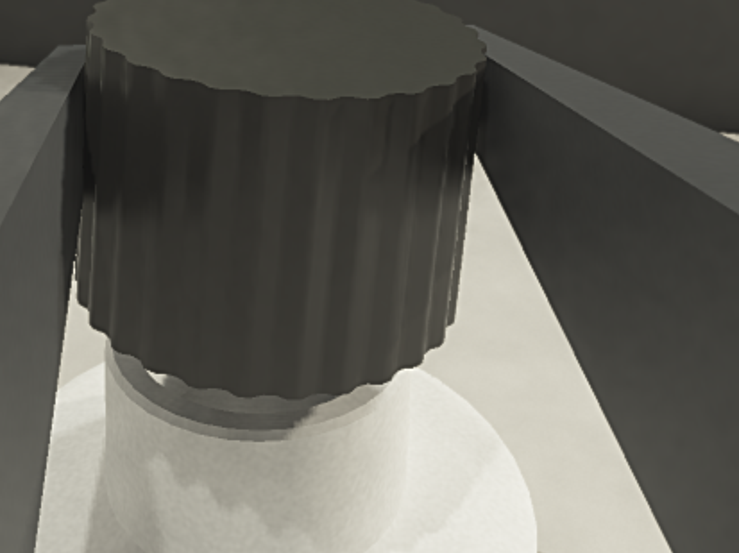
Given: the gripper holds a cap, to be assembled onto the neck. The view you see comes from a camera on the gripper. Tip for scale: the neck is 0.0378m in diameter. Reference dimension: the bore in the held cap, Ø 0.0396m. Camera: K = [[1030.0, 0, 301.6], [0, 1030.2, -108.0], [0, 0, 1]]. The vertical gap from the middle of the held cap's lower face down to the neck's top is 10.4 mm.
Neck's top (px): (260, 329)
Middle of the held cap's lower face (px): (267, 275)
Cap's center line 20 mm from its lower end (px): (280, 113)
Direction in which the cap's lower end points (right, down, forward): [-0.08, 0.98, 0.17]
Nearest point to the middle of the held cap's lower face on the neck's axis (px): (262, 252)
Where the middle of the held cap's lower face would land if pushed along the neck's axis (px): (265, 355)
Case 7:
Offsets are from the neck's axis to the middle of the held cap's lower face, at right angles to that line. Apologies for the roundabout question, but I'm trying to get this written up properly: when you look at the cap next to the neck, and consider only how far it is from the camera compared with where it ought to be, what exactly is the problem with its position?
It's too close to the camera
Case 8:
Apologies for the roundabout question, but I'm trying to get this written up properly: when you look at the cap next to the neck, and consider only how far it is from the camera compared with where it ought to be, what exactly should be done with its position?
Move it farther from the camera
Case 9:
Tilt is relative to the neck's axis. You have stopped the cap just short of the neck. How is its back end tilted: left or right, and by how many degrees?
Right, 3°
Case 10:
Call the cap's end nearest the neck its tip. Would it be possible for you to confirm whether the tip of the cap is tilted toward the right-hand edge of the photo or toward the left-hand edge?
It is tilted toward the left-hand edge.
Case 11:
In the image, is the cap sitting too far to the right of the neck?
Yes
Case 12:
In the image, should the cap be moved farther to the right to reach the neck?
No
